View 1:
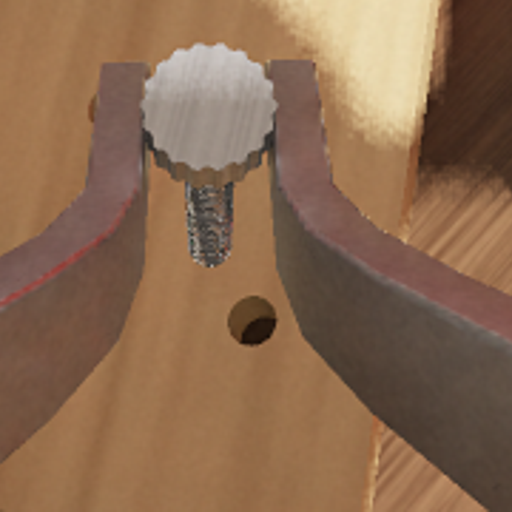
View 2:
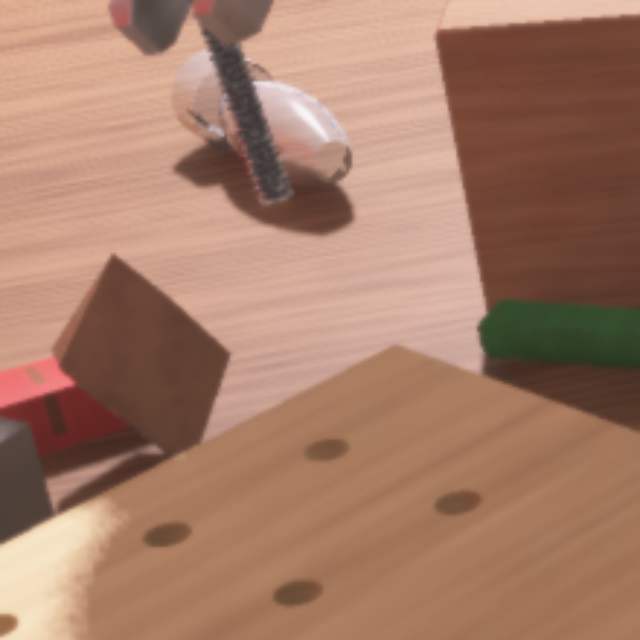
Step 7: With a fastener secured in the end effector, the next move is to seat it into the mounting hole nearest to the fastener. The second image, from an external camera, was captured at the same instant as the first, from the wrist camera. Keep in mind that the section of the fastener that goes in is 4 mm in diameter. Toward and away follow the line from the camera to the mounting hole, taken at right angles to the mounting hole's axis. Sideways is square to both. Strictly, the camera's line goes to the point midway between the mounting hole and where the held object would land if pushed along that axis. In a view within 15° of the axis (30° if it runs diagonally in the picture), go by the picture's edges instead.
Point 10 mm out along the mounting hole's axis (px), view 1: (233, 288)
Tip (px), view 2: (277, 199)
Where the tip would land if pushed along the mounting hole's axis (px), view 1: (271, 350)
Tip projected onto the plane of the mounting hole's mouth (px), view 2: (329, 434)
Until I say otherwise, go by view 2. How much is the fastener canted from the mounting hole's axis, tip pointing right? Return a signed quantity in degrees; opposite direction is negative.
6
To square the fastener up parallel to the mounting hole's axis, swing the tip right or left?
Left
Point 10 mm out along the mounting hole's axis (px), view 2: (309, 373)
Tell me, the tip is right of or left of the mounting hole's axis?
Right
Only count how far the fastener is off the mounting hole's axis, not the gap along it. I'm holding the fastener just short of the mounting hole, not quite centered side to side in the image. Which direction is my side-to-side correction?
Leftward.
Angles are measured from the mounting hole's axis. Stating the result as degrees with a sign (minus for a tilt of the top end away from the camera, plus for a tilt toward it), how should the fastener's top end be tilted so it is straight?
+11°
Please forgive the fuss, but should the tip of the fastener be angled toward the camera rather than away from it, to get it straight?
No
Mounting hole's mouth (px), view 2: (326, 450)
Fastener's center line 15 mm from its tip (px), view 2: (232, 69)
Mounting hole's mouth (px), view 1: (252, 320)
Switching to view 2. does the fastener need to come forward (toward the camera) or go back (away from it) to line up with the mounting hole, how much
forward, 3.8 mm
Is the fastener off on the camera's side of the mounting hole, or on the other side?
the other side
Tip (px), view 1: (210, 246)
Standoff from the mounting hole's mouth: 0.0299 m
